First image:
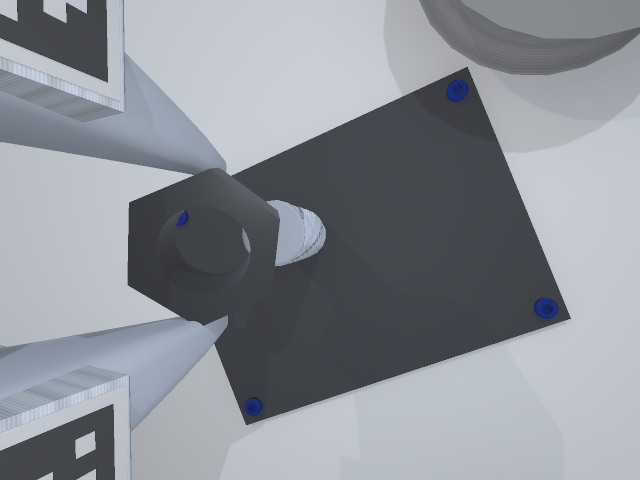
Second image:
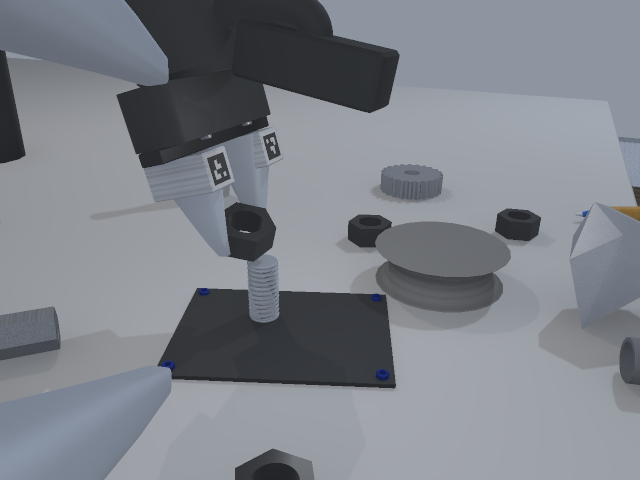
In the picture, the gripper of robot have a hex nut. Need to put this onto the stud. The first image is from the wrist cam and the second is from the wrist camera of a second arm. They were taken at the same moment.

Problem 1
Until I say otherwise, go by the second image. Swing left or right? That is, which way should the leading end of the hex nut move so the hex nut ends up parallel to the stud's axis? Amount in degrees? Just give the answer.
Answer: right, 9 degrees
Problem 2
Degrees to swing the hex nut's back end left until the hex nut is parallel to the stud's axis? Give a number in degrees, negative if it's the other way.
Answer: 9
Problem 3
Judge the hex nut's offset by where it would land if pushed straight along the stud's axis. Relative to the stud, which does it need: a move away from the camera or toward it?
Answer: toward
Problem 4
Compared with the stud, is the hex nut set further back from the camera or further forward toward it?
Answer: Further back
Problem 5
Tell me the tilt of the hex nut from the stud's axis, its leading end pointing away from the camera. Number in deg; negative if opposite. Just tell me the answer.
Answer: 19
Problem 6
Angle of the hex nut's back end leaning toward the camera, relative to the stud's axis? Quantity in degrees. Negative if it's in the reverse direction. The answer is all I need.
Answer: 19
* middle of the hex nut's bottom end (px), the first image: [214, 237]
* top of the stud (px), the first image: [272, 233]
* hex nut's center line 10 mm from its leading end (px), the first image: [207, 247]
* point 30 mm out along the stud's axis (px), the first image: [214, 231]
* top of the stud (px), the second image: [262, 260]
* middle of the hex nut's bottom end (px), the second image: [243, 241]
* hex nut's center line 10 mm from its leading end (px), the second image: [245, 226]
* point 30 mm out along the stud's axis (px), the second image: [260, 204]
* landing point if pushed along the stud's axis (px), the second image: [243, 257]
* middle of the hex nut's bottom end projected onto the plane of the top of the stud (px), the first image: [230, 237]
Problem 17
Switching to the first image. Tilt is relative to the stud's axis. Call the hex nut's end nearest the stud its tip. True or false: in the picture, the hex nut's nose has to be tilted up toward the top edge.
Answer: False
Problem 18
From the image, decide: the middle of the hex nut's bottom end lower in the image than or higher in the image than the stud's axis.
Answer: lower
